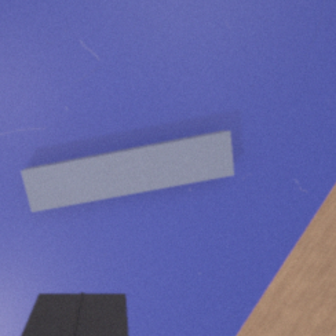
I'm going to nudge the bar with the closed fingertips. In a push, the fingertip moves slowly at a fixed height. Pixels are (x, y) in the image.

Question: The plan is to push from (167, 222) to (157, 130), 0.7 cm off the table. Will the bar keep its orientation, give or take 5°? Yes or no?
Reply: No
